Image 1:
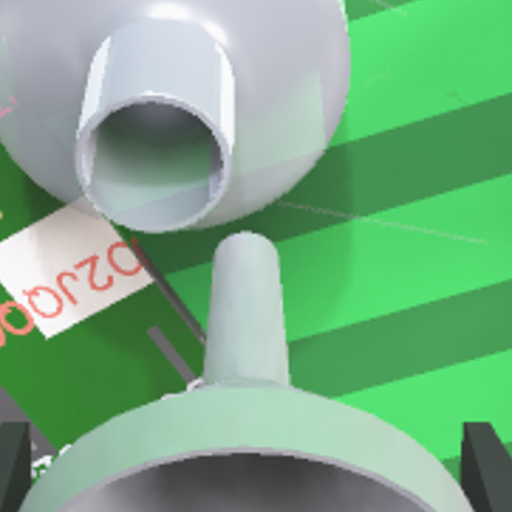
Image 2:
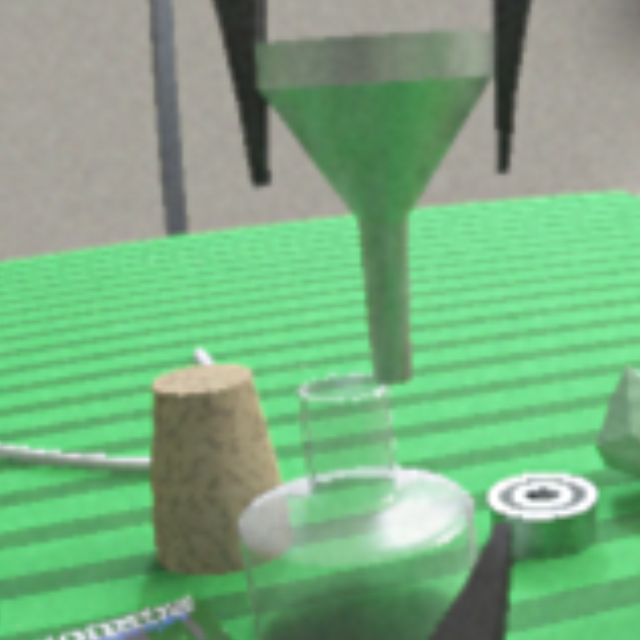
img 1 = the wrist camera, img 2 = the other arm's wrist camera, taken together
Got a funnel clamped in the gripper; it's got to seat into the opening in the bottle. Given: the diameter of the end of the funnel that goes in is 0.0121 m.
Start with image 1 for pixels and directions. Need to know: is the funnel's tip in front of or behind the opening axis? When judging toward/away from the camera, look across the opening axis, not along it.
behind
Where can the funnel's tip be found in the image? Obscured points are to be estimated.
(246, 260)
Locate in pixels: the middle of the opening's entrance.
(152, 165)
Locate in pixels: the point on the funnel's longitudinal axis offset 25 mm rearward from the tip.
(246, 353)
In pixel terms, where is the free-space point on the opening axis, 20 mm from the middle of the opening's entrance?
(145, 232)
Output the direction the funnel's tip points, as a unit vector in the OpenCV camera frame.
[0.00, -0.54, 0.84]
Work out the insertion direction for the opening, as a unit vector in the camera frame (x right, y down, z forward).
[0.00, -0.54, 0.84]
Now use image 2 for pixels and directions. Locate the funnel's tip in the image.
(393, 379)
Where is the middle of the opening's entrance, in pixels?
(343, 386)
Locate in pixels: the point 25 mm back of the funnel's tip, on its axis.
(386, 277)
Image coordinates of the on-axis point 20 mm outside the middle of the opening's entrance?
(337, 309)
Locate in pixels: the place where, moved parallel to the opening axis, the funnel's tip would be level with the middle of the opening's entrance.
(394, 399)
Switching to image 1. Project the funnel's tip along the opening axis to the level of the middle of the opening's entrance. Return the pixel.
(246, 243)
